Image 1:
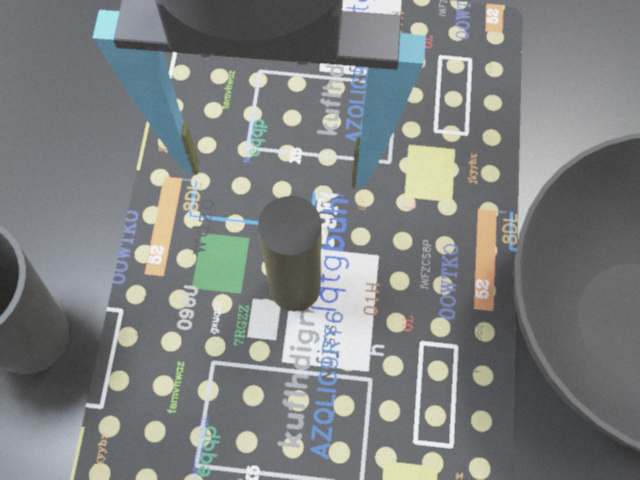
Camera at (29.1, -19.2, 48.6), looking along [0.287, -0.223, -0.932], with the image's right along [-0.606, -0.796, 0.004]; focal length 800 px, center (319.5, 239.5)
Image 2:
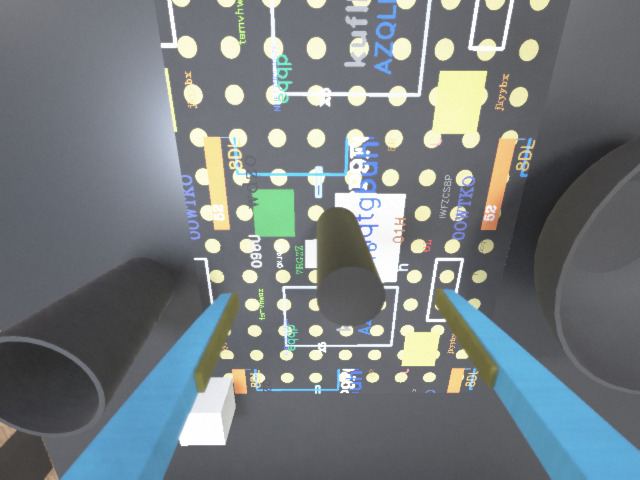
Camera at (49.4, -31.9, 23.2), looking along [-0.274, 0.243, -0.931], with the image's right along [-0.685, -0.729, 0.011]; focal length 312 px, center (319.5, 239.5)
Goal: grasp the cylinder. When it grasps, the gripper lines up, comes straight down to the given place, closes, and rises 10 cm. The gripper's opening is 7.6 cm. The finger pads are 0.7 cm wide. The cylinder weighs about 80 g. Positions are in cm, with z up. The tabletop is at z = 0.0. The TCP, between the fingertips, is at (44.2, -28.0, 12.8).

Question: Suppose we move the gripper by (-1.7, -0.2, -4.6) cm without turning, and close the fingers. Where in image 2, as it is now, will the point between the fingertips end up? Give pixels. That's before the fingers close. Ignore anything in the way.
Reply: (354, 269)

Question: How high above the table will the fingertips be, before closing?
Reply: 8.2 cm

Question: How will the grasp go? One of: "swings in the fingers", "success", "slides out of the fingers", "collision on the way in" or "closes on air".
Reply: success

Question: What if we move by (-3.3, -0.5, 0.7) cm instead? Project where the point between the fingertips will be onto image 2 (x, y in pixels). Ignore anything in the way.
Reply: (404, 351)

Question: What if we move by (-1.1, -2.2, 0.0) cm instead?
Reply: (399, 280)

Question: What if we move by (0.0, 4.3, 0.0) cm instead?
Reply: (261, 358)

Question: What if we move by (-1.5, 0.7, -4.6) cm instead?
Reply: (340, 276)
